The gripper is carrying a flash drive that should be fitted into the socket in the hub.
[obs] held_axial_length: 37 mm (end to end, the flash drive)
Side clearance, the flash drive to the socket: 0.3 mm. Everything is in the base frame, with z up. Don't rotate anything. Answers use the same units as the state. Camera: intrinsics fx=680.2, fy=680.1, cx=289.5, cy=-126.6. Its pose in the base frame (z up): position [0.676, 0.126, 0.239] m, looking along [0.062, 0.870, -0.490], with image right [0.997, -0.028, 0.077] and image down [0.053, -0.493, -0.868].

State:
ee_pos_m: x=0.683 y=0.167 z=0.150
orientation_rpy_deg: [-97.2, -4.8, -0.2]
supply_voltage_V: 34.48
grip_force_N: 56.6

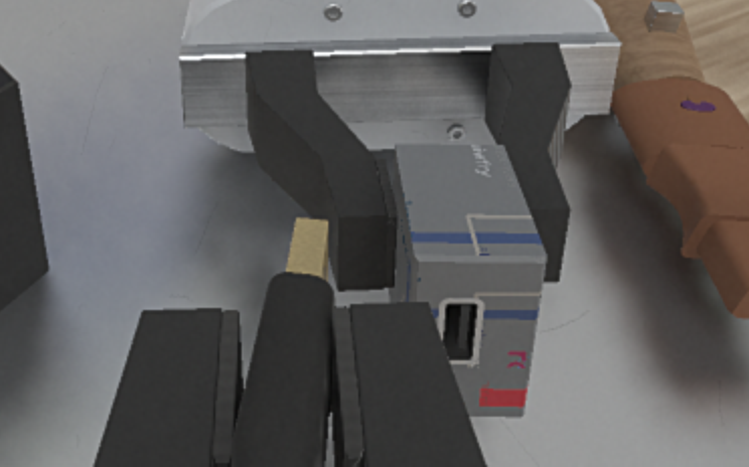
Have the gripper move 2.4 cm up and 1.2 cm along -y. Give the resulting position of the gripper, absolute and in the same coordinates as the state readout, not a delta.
x=0.683 y=0.155 z=0.174
